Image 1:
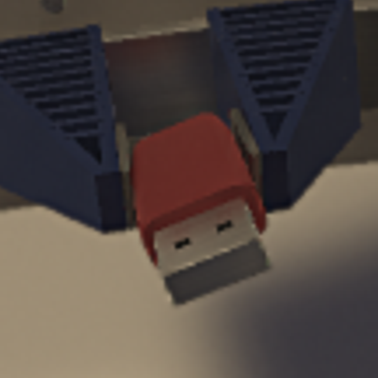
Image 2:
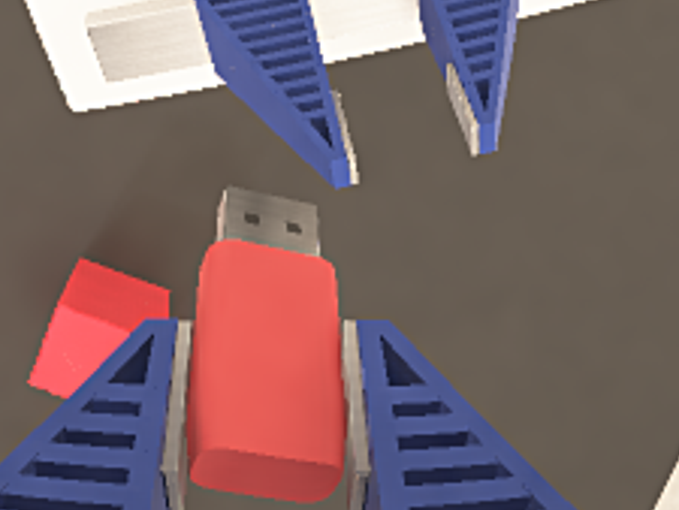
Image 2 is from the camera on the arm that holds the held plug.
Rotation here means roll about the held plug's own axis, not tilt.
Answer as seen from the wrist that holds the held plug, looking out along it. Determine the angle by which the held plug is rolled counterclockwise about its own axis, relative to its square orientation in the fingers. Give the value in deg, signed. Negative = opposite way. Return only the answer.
-16

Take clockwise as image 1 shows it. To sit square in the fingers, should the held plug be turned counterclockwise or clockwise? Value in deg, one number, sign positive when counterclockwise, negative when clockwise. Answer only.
-16
